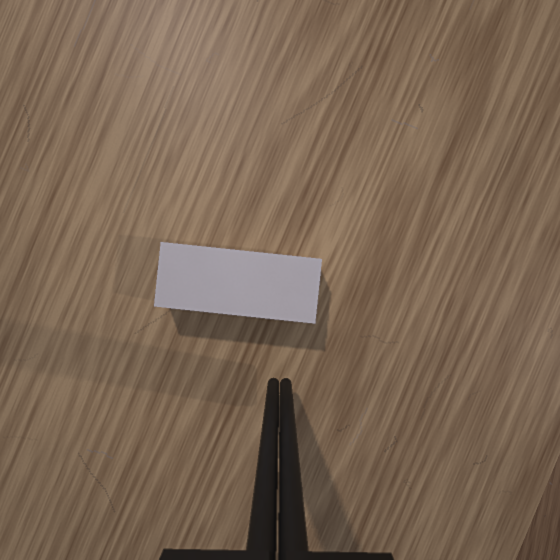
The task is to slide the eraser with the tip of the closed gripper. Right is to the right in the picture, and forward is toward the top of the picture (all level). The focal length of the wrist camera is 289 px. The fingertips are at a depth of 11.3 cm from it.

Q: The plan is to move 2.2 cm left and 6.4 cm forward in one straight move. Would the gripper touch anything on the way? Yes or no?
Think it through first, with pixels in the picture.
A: Path of the gripper's tip: (279, 399) to (223, 236)
Height above the table: 0.8 cm to 0.8 cm
After 2.5 cm, a finger hits the eraser at (264, 317).
Answer: Yes
